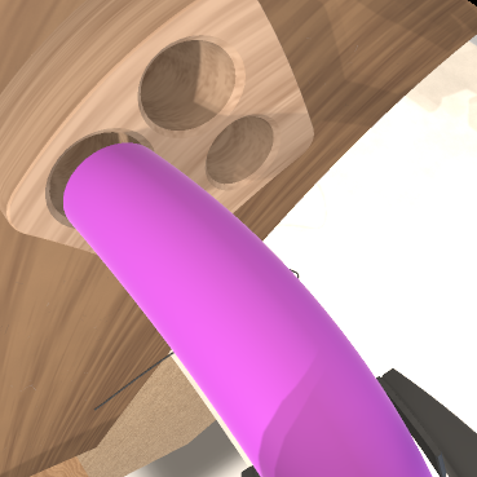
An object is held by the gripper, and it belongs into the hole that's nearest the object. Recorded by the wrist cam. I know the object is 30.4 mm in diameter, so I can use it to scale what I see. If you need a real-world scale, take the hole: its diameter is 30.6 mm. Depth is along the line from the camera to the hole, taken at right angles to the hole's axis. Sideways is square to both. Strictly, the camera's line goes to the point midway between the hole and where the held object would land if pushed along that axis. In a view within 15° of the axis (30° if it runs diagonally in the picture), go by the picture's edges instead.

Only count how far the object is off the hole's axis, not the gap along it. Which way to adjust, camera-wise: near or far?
Near.
